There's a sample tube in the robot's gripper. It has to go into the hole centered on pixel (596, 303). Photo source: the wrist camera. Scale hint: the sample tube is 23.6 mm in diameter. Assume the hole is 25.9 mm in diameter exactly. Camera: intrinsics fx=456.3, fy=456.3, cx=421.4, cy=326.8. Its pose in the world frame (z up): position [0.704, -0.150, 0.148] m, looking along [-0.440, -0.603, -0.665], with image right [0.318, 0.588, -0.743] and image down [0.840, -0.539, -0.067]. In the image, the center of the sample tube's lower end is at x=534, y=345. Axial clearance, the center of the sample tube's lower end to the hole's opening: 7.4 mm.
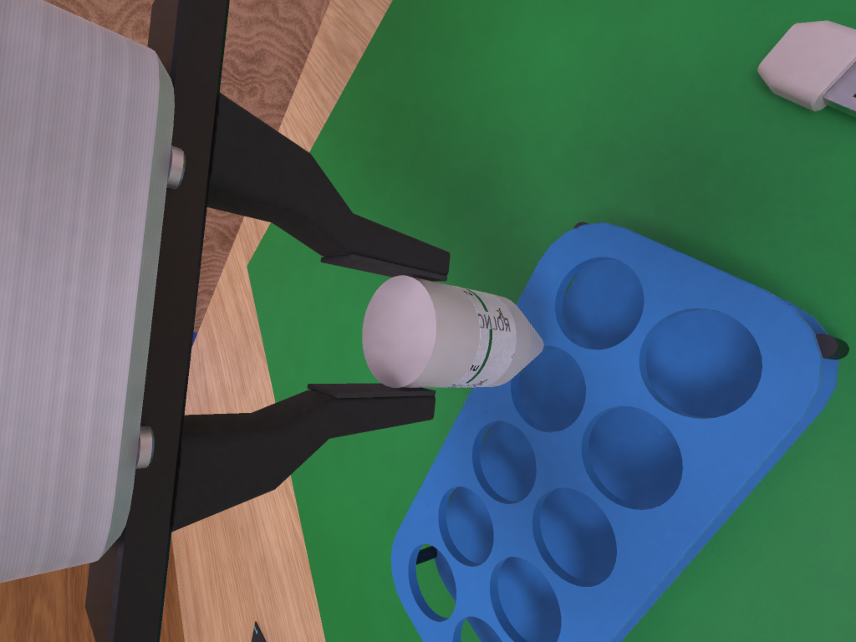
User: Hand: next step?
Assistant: Shift the sample tube 14.1 mm toward the top of the picture and 12.9 mm nearer to the camera. Then push it straight in.
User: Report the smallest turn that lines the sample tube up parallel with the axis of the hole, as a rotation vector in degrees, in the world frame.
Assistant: [2, 0, 0]
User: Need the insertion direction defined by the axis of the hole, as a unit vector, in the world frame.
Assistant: [0.00, 0.00, -1.00]
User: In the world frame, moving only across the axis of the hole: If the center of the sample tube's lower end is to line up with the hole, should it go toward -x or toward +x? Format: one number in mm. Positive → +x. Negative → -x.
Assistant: -2.6
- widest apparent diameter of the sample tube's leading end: 20 px
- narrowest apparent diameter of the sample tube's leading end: 18 px
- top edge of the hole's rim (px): x=603, y=257
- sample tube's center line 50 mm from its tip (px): x=406, y=332
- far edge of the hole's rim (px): x=555, y=299
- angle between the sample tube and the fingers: 0.0°
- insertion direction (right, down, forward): [0.74, 0.07, 0.67]
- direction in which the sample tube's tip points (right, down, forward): [0.72, 0.08, 0.69]
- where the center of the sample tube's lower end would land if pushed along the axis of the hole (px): x=549, y=346
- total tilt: 2.2°
